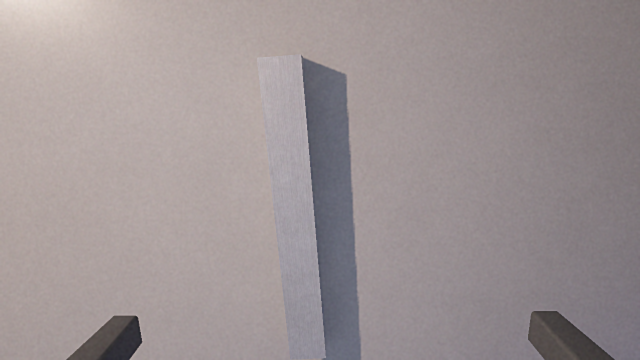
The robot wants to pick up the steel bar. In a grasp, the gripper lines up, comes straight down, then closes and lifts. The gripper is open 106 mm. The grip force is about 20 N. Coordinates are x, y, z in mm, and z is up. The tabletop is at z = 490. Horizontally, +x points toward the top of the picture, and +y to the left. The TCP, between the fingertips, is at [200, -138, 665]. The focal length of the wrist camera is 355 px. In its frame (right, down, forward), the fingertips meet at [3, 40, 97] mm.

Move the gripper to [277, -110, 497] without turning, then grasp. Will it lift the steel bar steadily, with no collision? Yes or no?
No

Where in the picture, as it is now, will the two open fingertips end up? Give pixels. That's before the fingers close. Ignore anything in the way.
[211, 71] and [366, 67]

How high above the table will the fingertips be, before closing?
7 mm

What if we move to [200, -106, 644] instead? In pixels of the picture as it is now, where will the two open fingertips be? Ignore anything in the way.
[79, 288] and [396, 283]

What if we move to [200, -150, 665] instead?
[184, 330] and [575, 326]
